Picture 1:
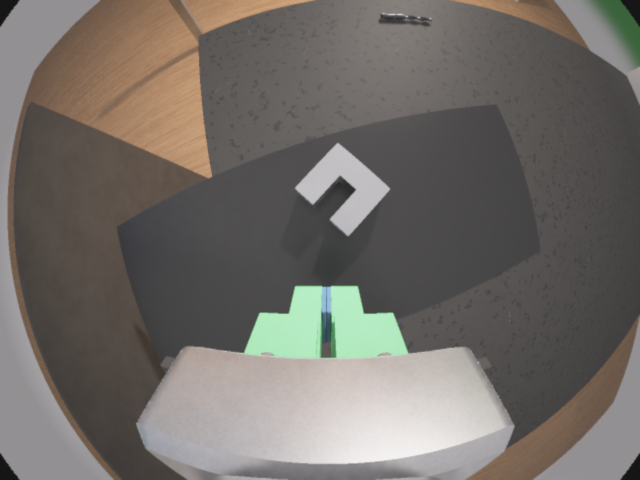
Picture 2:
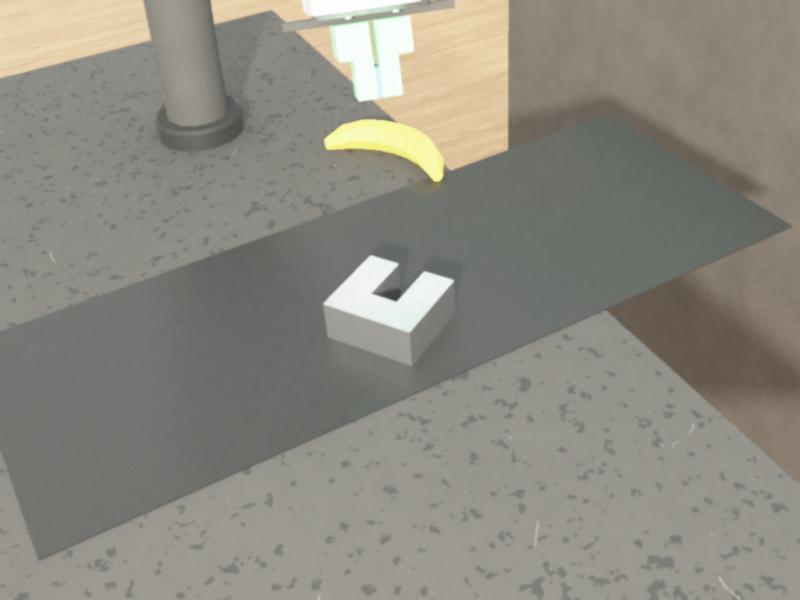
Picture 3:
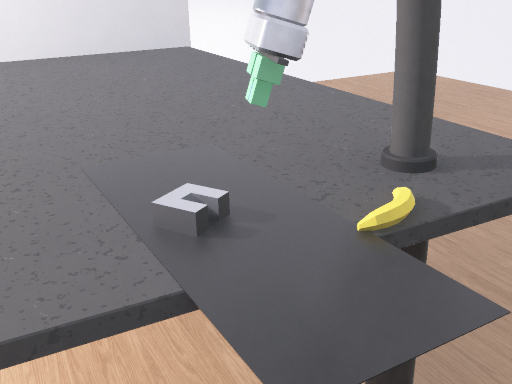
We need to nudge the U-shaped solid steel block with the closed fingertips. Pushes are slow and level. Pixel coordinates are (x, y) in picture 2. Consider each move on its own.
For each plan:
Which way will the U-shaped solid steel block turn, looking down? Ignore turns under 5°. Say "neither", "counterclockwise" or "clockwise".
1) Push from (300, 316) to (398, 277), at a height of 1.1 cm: clockwise
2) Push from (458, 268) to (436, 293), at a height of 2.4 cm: clockwise
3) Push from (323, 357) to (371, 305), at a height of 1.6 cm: clockwise
